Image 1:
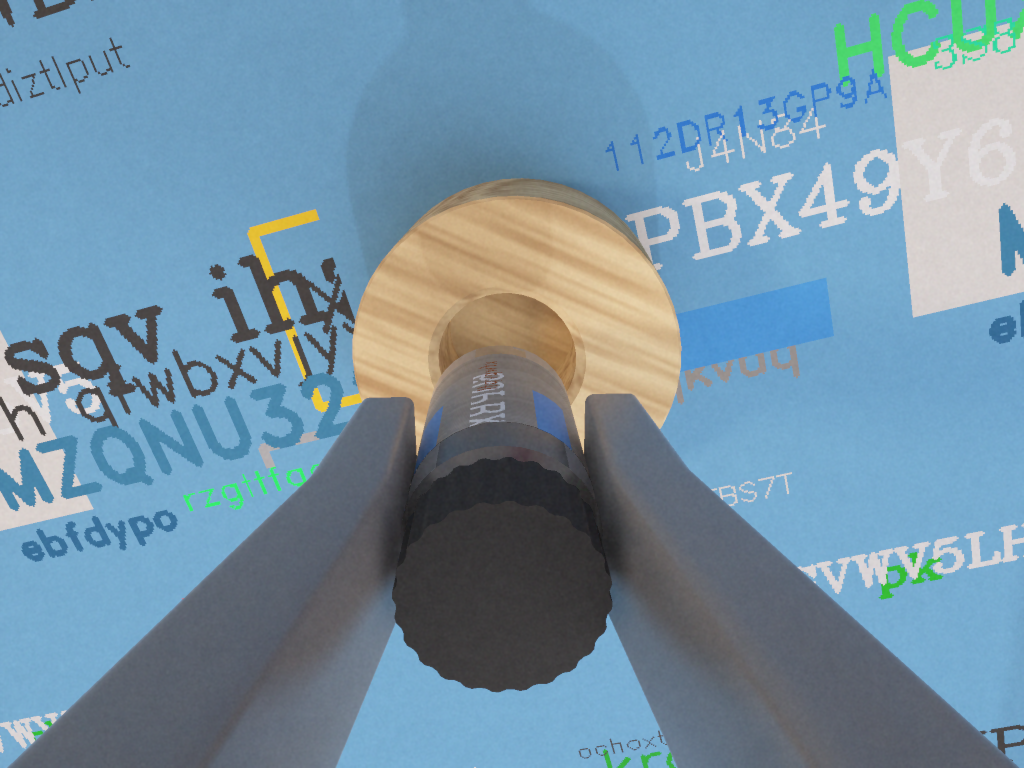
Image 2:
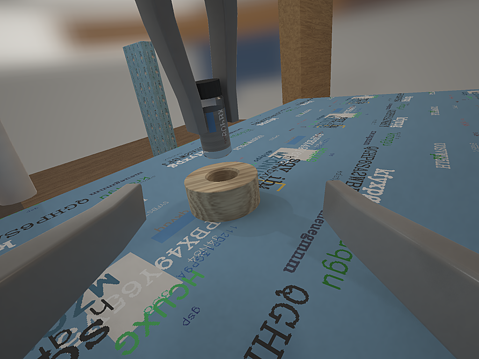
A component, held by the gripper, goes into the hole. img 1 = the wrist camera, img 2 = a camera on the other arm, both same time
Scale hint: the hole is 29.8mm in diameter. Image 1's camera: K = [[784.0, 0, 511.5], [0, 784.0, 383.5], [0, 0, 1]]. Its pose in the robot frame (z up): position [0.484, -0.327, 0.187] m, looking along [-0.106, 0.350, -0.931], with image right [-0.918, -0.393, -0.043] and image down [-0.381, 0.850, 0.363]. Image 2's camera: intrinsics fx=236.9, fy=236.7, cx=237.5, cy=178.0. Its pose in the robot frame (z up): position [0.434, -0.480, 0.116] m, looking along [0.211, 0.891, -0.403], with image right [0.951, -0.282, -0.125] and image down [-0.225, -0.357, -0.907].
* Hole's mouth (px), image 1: (506, 363)
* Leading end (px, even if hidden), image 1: (499, 409)
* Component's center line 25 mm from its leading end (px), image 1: (500, 462)
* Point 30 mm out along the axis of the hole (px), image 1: (498, 420)
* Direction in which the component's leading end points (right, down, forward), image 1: [-0.02, -0.31, 0.95]
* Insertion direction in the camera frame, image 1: [0.04, -0.36, 0.93]
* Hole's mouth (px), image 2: (222, 174)
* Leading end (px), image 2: (218, 153)
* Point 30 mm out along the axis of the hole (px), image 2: (217, 144)
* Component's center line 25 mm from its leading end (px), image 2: (213, 127)
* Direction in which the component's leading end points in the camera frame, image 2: [0.14, 0.87, 0.48]
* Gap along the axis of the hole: 20 mm
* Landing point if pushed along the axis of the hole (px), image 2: (221, 173)
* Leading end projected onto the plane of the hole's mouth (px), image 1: (505, 372)

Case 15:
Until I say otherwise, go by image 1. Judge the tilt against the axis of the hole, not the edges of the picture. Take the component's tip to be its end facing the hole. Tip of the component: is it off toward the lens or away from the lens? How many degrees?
Away from the lens, 4°

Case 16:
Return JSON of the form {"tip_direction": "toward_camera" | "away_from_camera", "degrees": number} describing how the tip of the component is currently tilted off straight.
{"tip_direction": "away_from_camera", "degrees": 4}

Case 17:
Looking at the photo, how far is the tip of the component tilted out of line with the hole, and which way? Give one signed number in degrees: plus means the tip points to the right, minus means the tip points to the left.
-3°

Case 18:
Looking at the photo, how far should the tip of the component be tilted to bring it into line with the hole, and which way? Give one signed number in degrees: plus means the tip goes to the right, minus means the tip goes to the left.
3°

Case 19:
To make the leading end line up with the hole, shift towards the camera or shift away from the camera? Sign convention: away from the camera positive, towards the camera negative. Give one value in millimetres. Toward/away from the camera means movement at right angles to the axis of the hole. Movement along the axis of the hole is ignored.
-2
